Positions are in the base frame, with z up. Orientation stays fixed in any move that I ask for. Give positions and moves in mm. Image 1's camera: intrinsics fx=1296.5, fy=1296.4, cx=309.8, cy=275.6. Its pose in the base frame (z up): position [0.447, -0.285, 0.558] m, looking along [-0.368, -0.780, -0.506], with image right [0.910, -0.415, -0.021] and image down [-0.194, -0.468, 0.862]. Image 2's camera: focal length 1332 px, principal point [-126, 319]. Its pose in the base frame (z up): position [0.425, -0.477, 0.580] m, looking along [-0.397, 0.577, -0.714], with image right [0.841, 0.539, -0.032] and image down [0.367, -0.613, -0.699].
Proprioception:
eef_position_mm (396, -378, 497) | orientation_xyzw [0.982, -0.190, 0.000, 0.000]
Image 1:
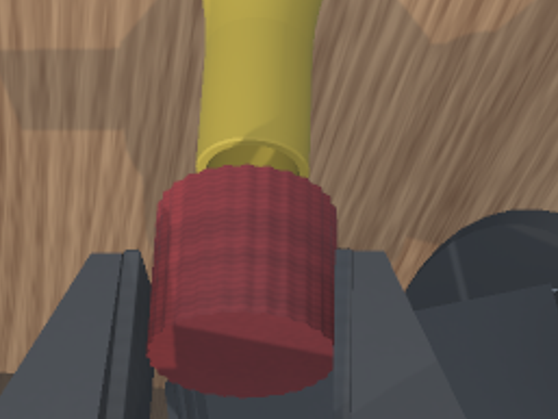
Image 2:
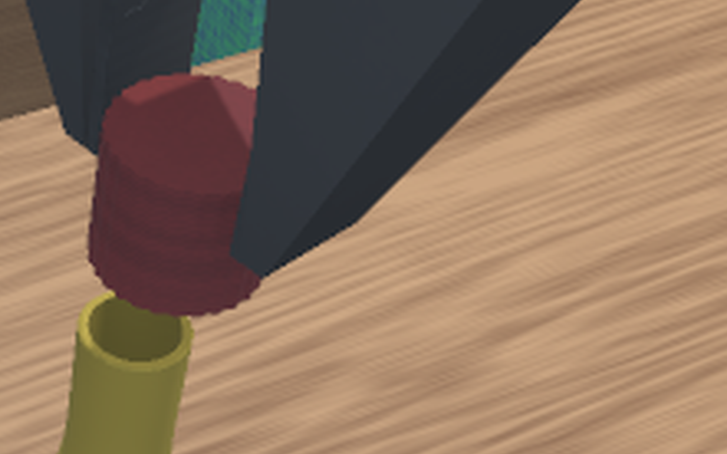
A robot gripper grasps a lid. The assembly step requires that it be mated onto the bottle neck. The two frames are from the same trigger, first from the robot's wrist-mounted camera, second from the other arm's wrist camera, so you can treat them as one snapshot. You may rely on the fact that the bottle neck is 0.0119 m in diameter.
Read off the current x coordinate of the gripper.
396
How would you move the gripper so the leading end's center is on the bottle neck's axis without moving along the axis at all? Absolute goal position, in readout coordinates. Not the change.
(394, -382, 497)
